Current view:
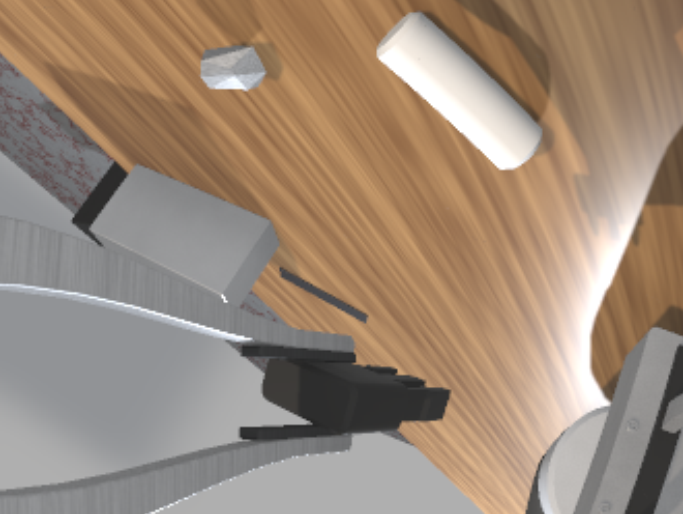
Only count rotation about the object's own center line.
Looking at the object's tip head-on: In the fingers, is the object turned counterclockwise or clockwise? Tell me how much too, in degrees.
18° counterclockwise
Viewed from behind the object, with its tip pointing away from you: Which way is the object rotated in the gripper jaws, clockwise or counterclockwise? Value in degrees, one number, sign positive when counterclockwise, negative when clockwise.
-18
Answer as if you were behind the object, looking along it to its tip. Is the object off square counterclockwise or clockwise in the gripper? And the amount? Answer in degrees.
18° clockwise
